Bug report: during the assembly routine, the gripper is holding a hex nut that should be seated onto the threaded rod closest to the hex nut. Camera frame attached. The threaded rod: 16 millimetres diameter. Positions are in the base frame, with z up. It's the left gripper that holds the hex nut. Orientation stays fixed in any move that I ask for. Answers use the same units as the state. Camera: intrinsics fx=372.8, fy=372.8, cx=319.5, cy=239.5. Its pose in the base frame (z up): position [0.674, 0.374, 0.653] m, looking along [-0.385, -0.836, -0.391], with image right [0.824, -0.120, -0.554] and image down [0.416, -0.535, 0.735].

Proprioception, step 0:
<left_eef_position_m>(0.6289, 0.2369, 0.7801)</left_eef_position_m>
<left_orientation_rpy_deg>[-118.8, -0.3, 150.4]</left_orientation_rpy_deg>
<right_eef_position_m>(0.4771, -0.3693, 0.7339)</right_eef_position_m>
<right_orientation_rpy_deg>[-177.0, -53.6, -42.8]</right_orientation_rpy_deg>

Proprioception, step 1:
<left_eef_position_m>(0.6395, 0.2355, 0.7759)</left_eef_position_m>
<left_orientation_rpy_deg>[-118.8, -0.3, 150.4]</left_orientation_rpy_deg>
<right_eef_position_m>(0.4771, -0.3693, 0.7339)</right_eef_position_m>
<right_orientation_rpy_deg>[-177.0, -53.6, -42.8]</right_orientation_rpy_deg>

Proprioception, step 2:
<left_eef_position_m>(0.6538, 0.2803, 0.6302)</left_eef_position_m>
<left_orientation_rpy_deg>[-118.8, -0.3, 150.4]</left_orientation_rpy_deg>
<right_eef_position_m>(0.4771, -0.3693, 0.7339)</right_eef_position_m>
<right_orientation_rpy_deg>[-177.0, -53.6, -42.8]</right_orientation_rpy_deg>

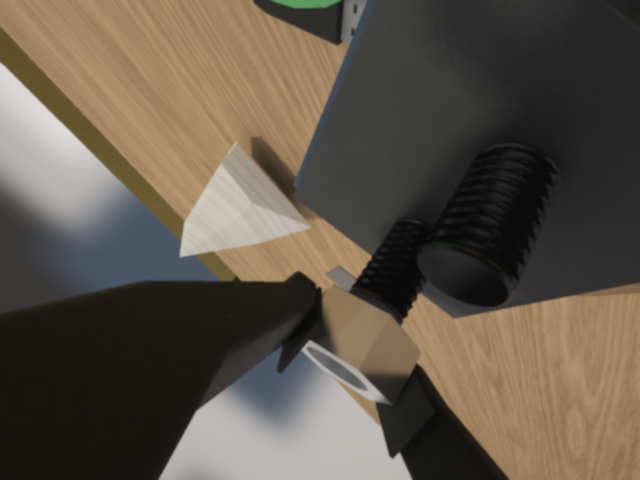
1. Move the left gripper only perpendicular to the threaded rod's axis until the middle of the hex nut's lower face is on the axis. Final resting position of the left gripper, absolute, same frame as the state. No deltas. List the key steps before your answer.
Now at (0.6538, 0.2803, 0.6302)
Move by (0.0002, 0.0003, 0.0000)
x: 0.6538 + 0.0002 = 0.6540
y: 0.2803 + 0.0003 = 0.2806
z: 0.6302 + 0.0000 = 0.6302
So: (0.6540, 0.2806, 0.6302)
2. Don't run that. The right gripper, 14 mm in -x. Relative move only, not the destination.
(-0.0140, 0.0000, 0.0000)
